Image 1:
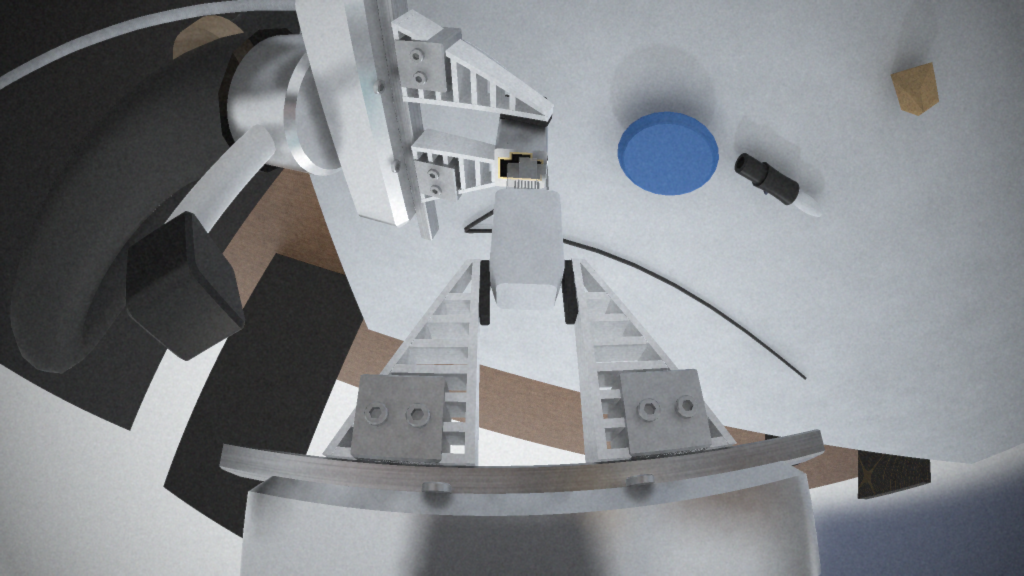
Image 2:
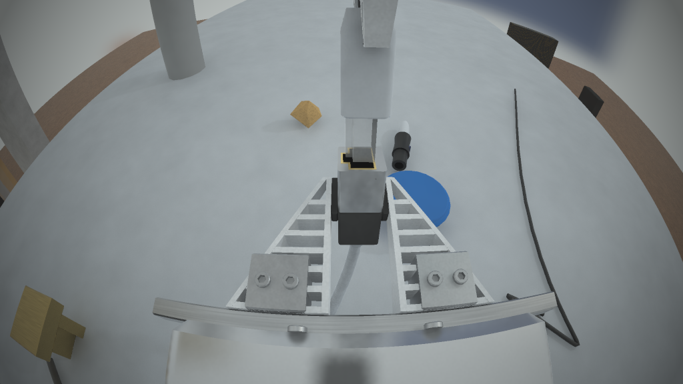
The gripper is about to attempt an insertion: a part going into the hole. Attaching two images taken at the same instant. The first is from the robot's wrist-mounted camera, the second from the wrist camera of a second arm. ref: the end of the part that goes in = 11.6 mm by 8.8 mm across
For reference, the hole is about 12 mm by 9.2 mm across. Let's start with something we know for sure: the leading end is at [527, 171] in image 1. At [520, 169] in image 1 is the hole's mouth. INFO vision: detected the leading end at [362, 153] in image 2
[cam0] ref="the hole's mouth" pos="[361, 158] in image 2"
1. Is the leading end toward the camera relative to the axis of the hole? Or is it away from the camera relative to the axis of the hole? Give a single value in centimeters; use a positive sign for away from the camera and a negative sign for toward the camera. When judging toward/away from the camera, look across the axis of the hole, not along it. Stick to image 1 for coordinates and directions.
+0.05
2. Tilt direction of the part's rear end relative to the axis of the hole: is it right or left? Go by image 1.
right
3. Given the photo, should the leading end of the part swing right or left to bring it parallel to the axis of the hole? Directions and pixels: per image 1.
right
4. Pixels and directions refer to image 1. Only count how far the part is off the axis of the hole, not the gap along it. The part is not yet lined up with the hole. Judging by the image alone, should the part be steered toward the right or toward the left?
Toward the left
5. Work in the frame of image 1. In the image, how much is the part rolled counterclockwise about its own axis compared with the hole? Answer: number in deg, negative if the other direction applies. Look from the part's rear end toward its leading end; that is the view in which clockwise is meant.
0
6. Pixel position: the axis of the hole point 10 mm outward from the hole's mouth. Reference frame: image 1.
[518, 191]
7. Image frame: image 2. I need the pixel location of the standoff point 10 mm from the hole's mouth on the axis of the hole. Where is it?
[362, 129]
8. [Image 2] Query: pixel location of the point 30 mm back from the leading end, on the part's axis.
[365, 59]
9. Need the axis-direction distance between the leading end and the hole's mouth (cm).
0.03 cm
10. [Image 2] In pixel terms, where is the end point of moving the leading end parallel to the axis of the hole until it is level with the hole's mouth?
[362, 154]
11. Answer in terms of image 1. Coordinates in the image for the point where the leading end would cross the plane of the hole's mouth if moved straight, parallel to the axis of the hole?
[527, 170]
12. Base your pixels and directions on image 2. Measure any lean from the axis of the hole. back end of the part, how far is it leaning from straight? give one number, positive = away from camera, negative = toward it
+2°
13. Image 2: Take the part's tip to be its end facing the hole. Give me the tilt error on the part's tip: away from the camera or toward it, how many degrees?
Toward the camera, 2°
